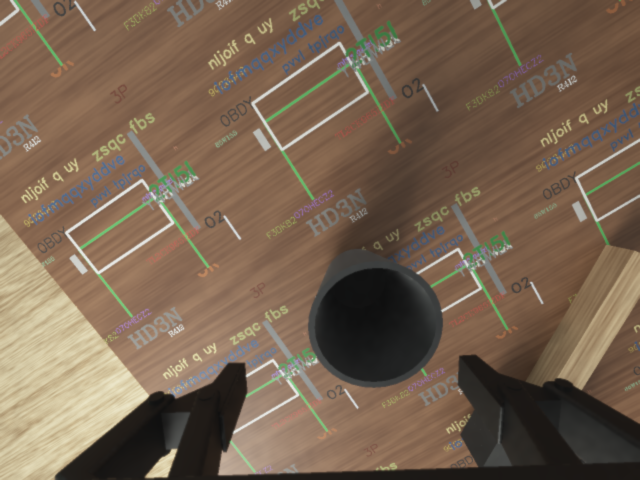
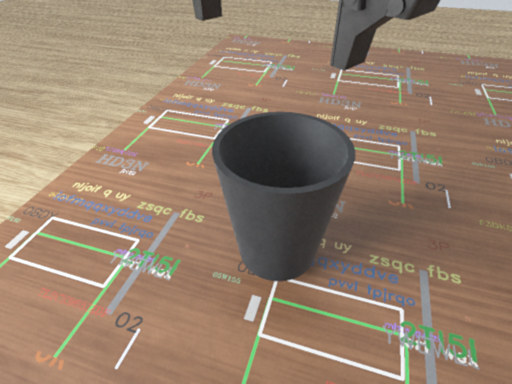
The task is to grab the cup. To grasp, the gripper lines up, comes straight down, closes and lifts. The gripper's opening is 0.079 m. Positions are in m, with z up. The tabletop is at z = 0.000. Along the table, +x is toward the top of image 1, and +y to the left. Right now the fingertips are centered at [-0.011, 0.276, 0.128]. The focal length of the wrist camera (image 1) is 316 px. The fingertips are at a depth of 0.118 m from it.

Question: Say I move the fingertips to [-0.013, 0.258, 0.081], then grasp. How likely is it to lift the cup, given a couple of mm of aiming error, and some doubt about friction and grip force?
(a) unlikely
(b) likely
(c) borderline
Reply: c

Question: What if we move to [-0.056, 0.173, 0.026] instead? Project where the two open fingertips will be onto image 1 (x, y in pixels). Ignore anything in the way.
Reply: [424, 347] and [534, 344]

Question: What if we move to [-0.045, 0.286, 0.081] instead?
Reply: [249, 382] and [396, 377]

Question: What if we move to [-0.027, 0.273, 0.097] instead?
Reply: [269, 368] and [433, 363]

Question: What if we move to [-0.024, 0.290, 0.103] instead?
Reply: [229, 370] and [402, 364]

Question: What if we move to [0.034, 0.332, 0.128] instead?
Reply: [79, 259] and [305, 252]

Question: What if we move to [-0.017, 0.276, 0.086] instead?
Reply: [265, 337] and [421, 332]

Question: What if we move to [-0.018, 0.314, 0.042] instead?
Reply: [218, 307] and [340, 303]

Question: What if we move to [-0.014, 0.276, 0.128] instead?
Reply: [247, 385] and [457, 378]
